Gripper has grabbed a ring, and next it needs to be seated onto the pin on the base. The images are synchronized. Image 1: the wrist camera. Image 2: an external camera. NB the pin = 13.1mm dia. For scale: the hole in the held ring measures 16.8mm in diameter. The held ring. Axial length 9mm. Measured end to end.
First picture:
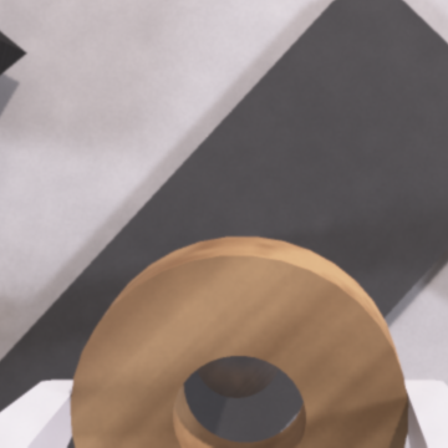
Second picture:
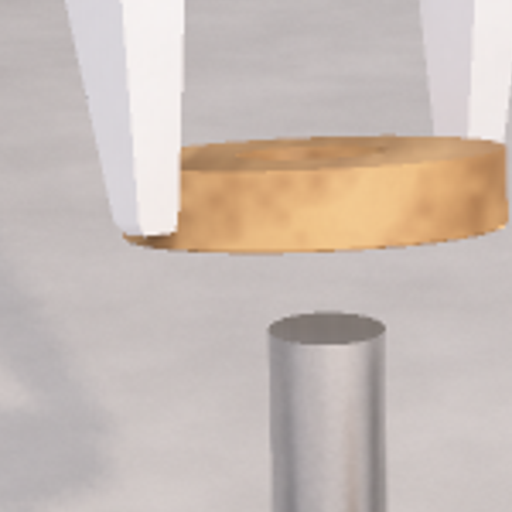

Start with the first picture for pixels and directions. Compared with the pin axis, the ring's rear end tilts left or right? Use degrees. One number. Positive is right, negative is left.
-4

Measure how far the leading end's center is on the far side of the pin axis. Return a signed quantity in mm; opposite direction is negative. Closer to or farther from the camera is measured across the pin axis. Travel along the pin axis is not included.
0.5

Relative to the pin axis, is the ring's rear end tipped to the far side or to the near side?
far side

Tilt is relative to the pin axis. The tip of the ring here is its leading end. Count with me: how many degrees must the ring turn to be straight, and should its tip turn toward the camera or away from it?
7 degrees, away from the camera.

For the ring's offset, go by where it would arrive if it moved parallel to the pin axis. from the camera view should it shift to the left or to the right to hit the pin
to the left

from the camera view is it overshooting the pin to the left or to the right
to the right
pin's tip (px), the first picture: [238, 355]
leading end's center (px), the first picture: [244, 386]
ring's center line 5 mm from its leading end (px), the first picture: [241, 404]
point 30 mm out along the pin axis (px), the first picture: [234, 440]
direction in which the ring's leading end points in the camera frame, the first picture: [0.00, -0.16, 0.99]
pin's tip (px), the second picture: [326, 328]
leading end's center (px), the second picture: [314, 229]
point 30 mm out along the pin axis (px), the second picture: [322, 65]
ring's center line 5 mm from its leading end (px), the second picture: [312, 184]
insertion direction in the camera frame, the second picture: [0.03, 0.97, 0.24]
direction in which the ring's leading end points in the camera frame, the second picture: [0.04, 0.99, 0.10]
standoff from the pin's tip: 11.5 mm
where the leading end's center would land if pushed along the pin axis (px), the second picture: [316, 329]
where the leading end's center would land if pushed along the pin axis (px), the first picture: [245, 359]

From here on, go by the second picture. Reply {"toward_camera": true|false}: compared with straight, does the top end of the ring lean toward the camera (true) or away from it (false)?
{"toward_camera": false}
